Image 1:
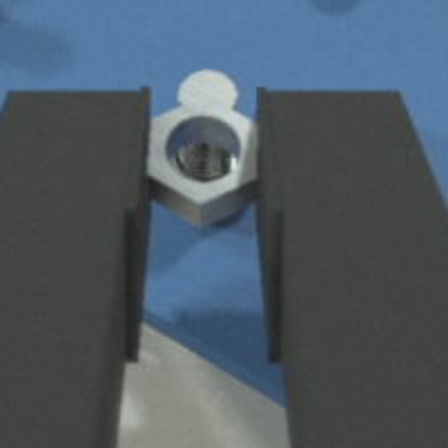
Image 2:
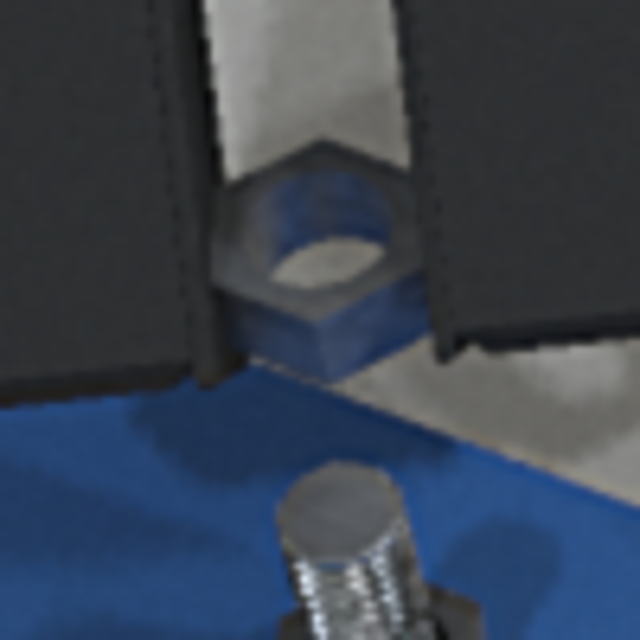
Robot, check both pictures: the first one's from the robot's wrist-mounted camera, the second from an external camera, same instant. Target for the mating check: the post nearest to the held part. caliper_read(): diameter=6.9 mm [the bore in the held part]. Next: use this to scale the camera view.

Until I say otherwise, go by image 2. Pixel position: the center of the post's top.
(339, 511)
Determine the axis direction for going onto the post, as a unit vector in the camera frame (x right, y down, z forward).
[-0.01, 0.61, 0.79]
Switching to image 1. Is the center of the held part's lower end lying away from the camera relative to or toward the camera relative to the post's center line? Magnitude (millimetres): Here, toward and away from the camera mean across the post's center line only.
10.4 mm toward
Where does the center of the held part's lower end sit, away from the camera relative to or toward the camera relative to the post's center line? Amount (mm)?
10.4 mm toward
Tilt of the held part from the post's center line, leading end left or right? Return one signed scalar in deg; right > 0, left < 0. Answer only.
0
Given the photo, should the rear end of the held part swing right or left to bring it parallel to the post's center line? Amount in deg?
0°
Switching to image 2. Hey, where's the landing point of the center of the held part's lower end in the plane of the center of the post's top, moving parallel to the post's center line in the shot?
(344, 333)
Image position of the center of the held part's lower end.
(335, 297)
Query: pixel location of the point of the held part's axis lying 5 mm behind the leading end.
(318, 229)
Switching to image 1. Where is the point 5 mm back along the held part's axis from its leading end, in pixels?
(203, 148)
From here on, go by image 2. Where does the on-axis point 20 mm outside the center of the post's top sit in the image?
(266, 238)
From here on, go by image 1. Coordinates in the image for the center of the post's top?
(207, 94)
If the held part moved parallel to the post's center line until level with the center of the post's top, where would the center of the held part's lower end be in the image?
(203, 189)
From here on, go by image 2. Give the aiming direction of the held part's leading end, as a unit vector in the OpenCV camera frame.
[-0.01, 0.61, 0.79]
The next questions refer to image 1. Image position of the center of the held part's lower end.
(203, 175)
